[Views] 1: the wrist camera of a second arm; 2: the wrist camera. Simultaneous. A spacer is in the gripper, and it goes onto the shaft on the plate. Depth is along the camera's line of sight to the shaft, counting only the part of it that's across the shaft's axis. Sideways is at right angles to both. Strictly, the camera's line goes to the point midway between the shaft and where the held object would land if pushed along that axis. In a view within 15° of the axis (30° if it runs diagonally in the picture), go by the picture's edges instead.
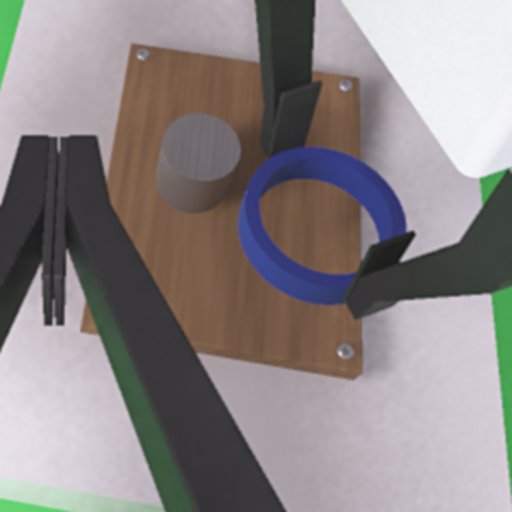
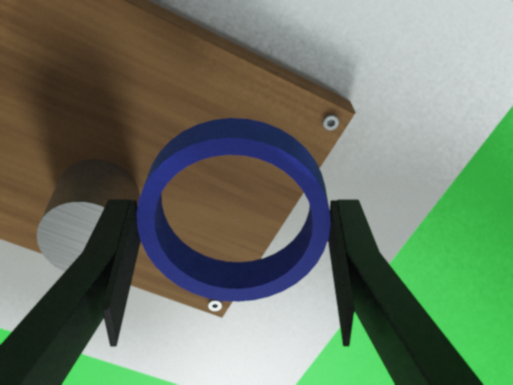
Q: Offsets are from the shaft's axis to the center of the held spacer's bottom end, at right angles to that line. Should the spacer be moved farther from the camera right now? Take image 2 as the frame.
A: Yes

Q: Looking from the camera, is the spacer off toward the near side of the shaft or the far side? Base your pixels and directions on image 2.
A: Near side

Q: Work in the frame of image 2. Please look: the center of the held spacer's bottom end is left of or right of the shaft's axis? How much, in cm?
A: right, 3.7 cm

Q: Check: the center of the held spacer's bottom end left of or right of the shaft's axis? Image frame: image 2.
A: right

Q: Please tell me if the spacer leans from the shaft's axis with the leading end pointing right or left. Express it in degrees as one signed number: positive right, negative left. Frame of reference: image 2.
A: 4

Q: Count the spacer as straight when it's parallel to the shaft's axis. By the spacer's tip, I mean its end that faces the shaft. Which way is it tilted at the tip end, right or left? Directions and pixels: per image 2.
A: right

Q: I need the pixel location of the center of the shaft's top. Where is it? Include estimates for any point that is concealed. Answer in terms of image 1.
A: [201, 146]

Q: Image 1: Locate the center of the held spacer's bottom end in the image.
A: [314, 232]

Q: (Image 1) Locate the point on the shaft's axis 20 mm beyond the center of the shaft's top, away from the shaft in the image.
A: [211, 113]

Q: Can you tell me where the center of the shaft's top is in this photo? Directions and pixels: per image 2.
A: [84, 240]

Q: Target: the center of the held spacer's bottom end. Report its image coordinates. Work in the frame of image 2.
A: [235, 201]

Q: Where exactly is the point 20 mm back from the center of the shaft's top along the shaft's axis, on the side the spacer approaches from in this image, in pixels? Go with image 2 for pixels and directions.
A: [69, 288]

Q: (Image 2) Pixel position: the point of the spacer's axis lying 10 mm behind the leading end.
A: [233, 223]

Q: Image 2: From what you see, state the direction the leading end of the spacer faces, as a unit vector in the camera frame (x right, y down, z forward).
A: [0.02, -0.49, 0.87]

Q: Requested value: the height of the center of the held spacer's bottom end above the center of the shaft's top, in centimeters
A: 0.9 cm

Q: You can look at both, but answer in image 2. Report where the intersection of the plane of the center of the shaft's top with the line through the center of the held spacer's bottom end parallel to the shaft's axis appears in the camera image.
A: [234, 182]

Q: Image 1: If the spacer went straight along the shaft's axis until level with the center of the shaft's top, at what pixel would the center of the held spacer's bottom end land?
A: [306, 245]
